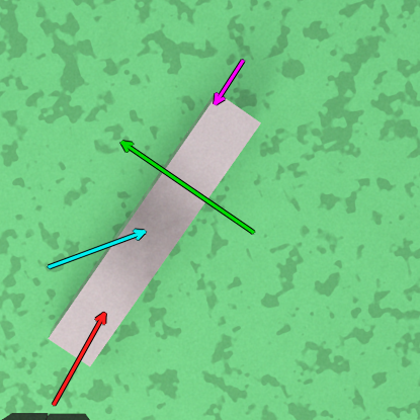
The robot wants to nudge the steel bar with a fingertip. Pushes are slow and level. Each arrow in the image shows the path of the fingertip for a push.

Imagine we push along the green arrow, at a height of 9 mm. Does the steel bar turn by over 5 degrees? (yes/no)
yes
